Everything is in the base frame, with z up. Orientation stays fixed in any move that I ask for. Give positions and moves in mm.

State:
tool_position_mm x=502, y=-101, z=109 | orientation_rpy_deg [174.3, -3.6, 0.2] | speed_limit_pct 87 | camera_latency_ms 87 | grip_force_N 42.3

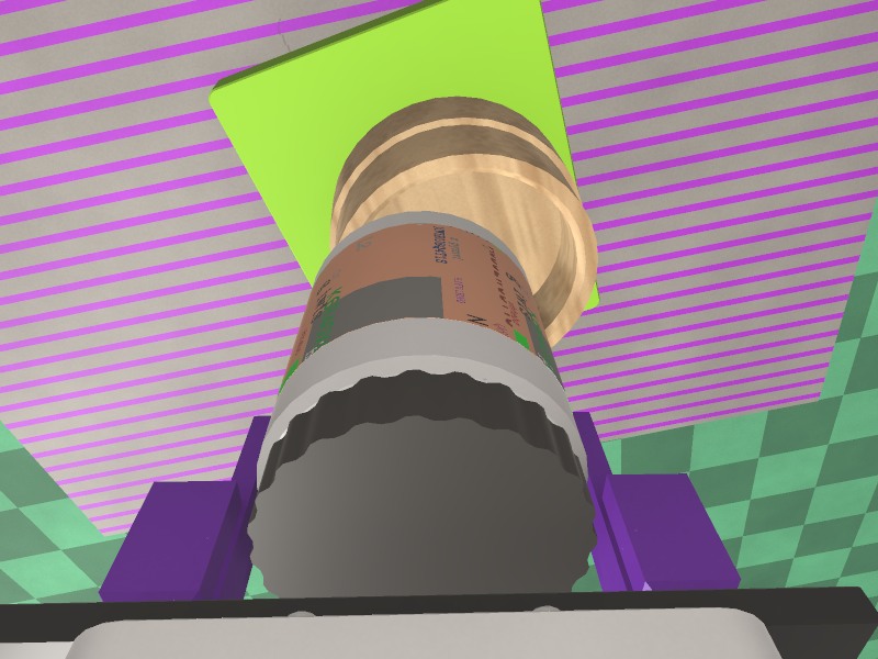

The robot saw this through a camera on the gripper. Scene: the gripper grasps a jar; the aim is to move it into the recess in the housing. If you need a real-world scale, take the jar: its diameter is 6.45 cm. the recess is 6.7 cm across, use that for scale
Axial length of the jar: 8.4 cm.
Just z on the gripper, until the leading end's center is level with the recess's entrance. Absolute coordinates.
x=502, y=-101, z=104
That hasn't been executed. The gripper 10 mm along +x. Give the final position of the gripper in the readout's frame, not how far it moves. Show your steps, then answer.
Now at x=502, y=-101, z=109
Move by x=10, y=0, z=0
x: 502 + 10 = 512
y: -101 + 0 = -101
z: 109 + 0 = 109
=> x=512, y=-101, z=109
